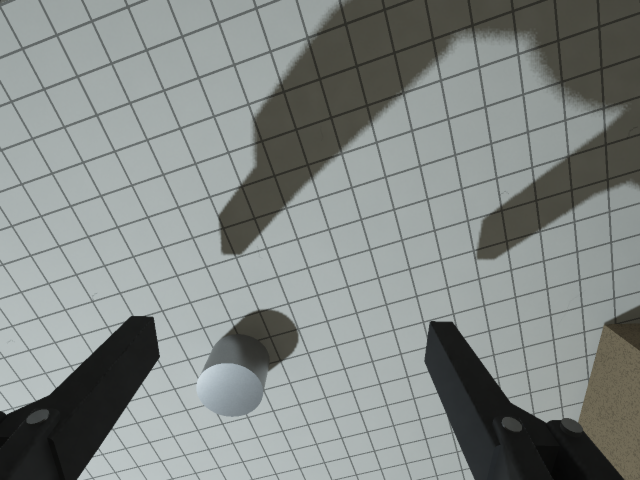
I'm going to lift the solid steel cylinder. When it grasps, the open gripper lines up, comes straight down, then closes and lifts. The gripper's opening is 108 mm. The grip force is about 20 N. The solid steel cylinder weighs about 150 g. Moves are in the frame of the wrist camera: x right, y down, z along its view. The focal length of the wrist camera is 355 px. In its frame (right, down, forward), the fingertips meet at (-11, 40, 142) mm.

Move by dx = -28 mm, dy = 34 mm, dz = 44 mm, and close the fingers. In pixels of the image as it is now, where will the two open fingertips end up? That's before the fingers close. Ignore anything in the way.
(141, 379) and (348, 382)

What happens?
It's held firmly, and lifts cleanly.
